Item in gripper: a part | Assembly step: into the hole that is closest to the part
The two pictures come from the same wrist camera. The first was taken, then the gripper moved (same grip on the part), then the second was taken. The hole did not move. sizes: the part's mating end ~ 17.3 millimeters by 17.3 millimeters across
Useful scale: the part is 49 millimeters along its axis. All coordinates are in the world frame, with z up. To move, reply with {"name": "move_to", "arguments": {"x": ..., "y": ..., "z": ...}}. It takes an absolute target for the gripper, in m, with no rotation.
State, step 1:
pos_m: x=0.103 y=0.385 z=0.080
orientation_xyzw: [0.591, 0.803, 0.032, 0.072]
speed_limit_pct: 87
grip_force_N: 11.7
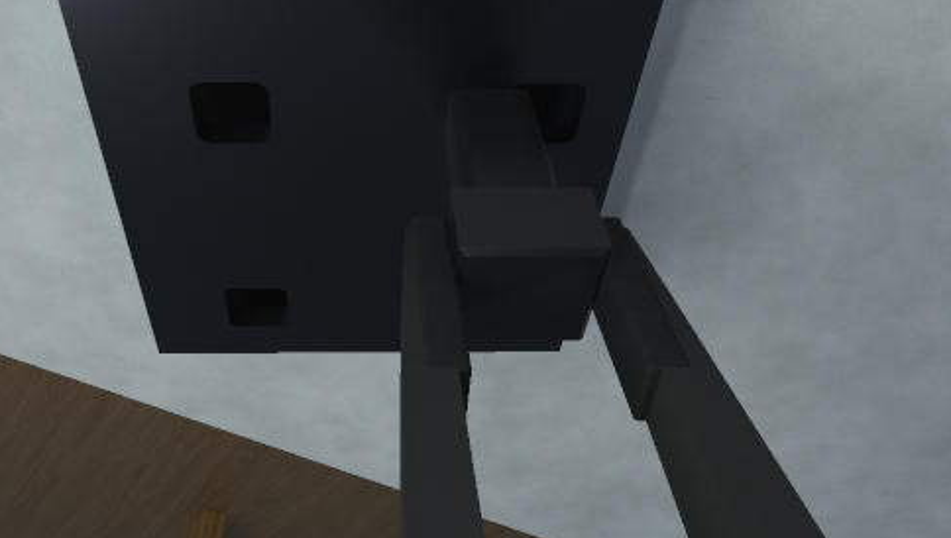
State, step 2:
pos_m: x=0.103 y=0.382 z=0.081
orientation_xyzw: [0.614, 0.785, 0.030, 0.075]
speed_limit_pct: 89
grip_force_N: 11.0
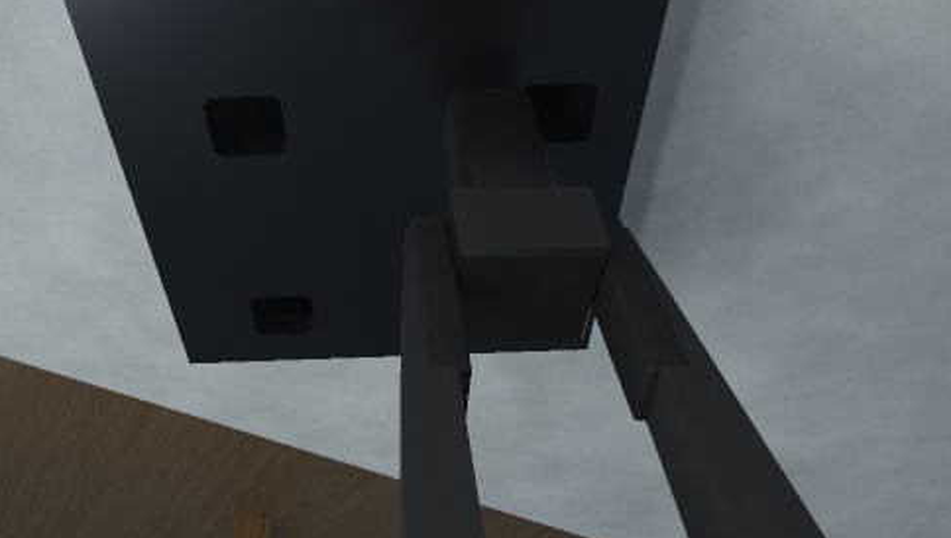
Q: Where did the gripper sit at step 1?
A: x=0.103 y=0.385 z=0.080
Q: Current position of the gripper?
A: x=0.103 y=0.382 z=0.081
